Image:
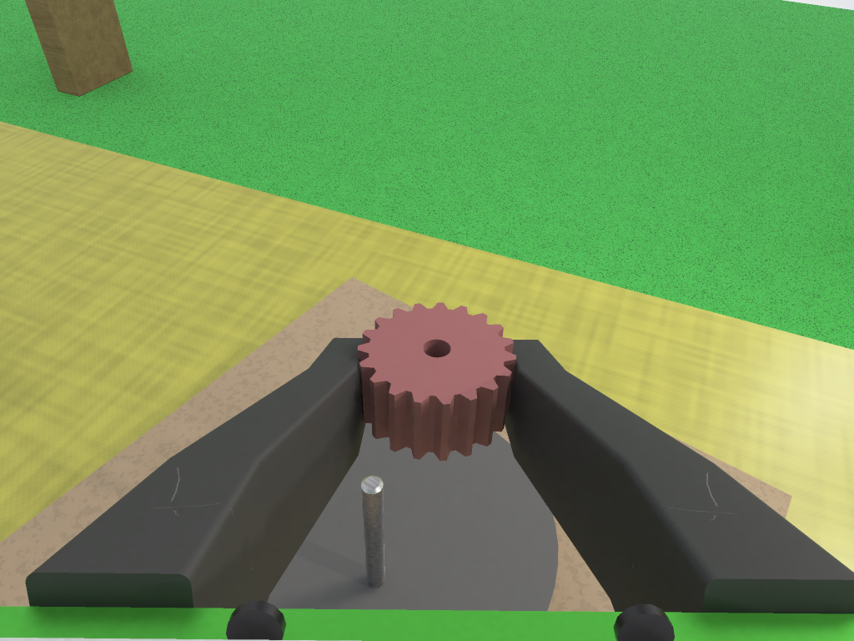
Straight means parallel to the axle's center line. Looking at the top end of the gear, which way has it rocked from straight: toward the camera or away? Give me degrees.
Away from the camera, 5°

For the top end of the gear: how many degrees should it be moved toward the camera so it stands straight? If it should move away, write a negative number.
+5°

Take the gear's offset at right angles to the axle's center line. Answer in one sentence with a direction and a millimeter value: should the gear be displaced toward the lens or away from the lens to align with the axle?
It should be displaced 2.8 mm toward the lens.

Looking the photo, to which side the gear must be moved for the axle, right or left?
Left

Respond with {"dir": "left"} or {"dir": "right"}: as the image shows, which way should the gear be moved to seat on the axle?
{"dir": "left"}
